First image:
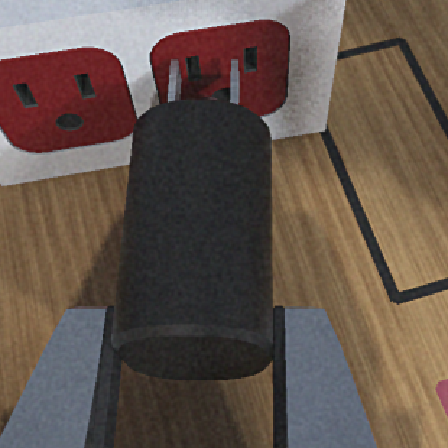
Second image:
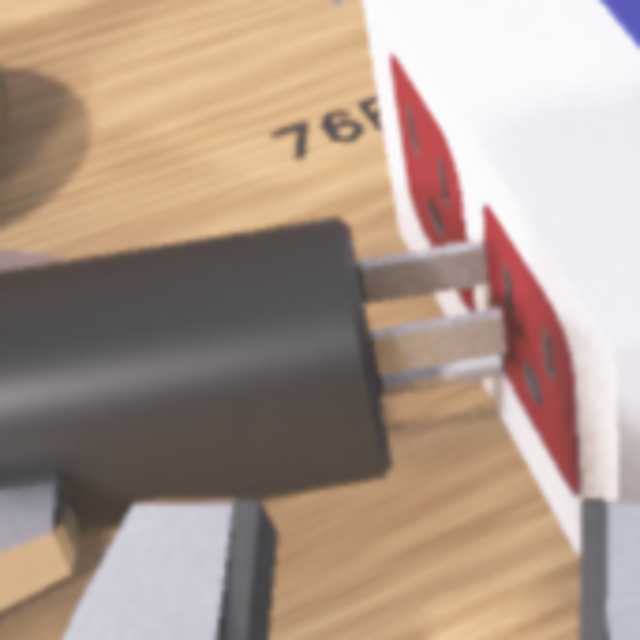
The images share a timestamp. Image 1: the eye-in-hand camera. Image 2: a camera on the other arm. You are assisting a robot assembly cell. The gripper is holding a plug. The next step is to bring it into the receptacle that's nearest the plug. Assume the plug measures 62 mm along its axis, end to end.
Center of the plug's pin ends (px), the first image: (207, 84)
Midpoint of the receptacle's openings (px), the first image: (223, 80)
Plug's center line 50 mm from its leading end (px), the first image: (197, 295)
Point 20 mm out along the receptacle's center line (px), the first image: (239, 152)
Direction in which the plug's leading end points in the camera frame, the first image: [0.00, -0.90, 0.43]
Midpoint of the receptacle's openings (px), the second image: (530, 351)
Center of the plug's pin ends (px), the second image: (499, 324)
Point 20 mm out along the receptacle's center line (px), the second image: (379, 402)
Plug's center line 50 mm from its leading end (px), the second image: (96, 394)
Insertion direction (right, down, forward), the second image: [0.91, -0.31, 0.26]
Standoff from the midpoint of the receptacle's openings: 2.5 mm
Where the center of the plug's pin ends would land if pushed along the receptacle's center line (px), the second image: (517, 319)
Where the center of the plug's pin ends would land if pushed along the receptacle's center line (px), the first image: (205, 75)

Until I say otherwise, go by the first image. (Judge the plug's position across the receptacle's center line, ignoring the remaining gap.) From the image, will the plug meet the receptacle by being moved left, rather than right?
No

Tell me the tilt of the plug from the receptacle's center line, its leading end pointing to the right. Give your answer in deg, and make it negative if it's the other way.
12

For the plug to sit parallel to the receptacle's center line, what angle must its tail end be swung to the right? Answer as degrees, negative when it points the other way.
12

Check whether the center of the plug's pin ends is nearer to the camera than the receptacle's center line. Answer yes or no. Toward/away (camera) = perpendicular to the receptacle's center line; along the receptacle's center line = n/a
Yes

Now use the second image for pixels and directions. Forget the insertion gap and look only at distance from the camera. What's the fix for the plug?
Move it toward the camera.

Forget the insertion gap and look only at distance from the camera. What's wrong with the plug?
Too far from the camera.
